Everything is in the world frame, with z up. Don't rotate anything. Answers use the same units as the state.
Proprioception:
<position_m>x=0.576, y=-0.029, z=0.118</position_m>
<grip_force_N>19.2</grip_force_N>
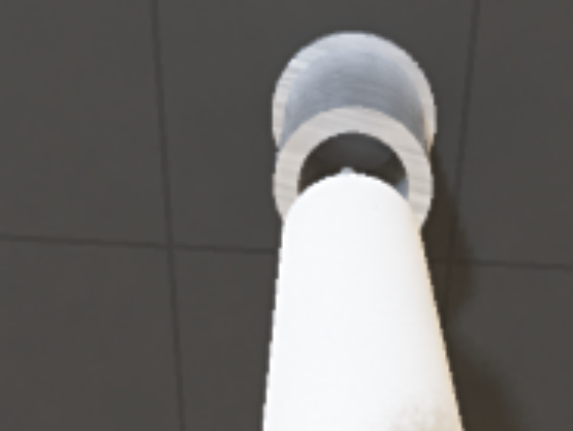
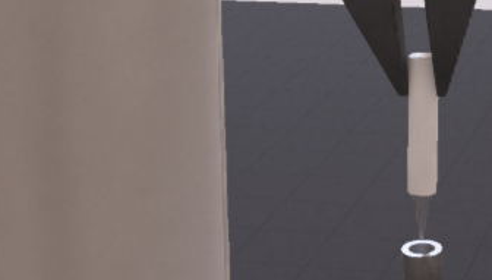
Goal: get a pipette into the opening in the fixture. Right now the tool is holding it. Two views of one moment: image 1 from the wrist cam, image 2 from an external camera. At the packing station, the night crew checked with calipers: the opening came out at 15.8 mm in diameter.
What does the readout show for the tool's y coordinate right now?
-0.029

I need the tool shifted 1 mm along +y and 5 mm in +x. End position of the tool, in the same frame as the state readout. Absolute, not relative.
x=0.581, y=-0.028, z=0.118

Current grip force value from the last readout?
19.2 N
